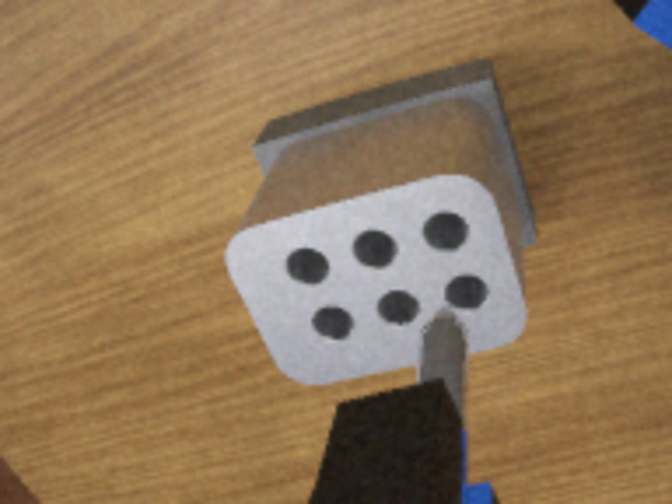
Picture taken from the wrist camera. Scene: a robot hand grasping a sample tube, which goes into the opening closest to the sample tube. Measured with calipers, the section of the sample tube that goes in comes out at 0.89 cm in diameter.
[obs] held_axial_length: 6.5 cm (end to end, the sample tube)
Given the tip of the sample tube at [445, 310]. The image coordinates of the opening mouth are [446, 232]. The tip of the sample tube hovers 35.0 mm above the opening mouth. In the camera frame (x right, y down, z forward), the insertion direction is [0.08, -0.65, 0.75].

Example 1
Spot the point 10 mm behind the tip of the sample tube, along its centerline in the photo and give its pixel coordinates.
[443, 343]
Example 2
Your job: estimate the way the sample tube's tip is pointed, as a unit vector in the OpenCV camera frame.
[0.06, -0.69, 0.72]
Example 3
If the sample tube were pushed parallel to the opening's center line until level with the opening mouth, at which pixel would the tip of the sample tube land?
[452, 224]
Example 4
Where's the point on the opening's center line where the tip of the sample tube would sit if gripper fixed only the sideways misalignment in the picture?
[437, 319]
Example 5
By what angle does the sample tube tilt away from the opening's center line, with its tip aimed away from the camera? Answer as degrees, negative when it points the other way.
-3
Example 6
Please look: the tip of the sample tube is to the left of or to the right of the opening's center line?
right
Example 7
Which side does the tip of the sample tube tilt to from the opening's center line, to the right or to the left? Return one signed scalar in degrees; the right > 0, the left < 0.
-1
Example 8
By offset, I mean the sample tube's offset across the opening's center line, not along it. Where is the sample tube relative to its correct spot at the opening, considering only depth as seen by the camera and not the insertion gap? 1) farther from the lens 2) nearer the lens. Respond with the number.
2
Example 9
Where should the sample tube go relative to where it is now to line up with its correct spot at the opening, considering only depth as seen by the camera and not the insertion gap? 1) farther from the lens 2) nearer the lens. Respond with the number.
1
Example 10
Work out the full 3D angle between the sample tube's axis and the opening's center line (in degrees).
3
